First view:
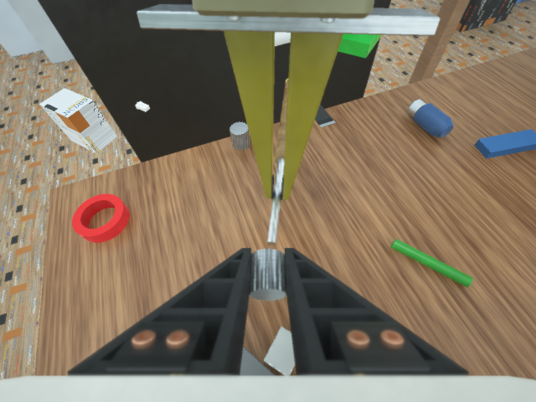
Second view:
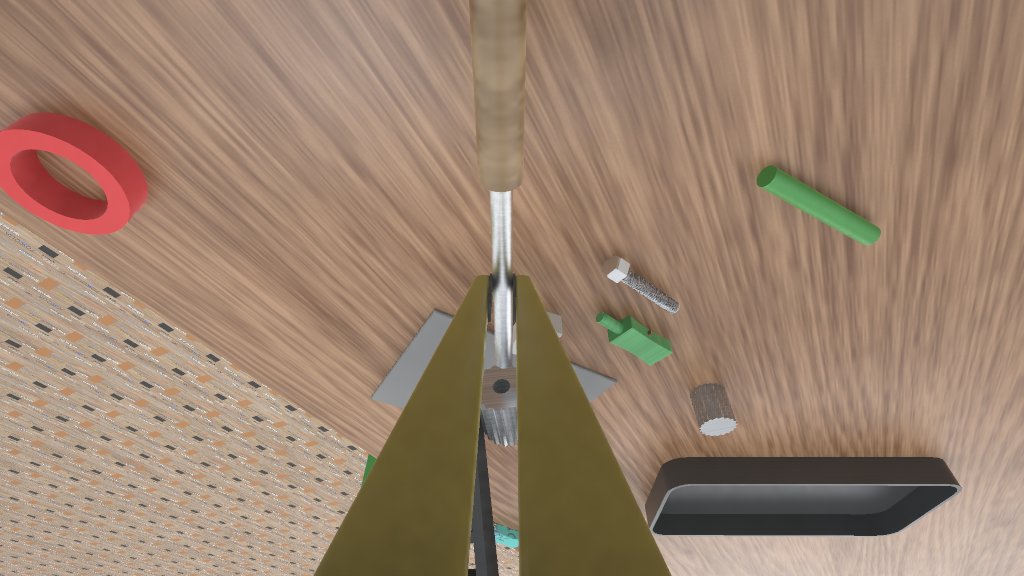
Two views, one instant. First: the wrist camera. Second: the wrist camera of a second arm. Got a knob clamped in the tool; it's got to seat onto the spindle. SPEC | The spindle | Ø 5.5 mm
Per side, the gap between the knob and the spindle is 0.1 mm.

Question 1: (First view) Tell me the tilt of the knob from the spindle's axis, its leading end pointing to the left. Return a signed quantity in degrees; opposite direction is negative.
6.6

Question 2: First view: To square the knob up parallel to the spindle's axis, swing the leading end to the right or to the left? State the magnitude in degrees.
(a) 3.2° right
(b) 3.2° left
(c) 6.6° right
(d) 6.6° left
c

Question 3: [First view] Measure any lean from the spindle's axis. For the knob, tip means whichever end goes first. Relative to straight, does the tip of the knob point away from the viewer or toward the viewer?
away

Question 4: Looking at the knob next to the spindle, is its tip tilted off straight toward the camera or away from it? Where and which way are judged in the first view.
Its tip is tilted off away from the camera.

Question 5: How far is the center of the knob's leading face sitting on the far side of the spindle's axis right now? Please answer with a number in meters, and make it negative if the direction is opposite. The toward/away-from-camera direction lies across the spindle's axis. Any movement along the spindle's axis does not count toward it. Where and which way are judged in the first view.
-0.003

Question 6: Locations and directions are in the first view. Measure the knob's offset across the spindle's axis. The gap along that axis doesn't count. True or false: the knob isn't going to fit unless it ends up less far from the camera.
False
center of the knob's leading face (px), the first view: (267, 256)
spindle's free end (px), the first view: (271, 243)
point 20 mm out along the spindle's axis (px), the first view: (267, 277)
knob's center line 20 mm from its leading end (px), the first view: (267, 293)
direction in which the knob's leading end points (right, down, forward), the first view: [0.00, -0.80, 0.60]
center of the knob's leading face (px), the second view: (501, 386)
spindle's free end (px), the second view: (504, 361)
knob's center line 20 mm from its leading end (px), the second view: (508, 421)
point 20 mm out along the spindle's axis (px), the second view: (504, 398)
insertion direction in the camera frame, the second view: [0.00, -0.73, -0.68]
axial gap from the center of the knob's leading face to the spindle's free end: 0.009 m
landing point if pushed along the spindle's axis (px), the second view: (501, 368)
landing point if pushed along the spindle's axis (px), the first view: (269, 241)
